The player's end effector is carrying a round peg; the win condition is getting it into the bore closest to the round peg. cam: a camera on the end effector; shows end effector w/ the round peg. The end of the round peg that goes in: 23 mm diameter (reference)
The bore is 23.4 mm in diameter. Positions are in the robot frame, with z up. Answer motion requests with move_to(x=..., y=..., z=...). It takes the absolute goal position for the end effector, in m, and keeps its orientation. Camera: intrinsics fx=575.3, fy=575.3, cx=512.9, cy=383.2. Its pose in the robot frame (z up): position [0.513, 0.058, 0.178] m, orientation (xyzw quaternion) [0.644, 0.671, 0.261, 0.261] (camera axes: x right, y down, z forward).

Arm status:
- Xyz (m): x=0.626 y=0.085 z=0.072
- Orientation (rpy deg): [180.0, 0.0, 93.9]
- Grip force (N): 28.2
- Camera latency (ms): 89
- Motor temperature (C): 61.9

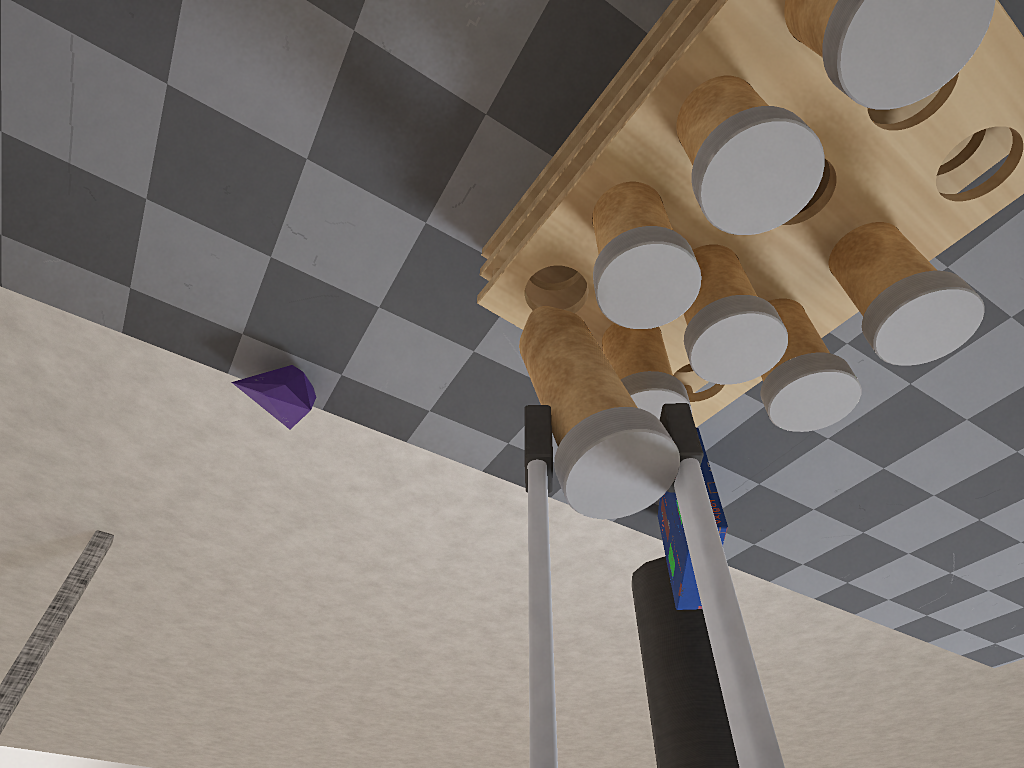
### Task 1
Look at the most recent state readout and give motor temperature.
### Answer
61.9 C

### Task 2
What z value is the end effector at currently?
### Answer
0.072 m

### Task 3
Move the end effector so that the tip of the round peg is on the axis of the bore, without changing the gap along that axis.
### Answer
move_to(x=0.627, y=0.090, z=0.072)

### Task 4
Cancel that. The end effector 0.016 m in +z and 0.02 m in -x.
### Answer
move_to(x=0.606, y=0.085, z=0.088)
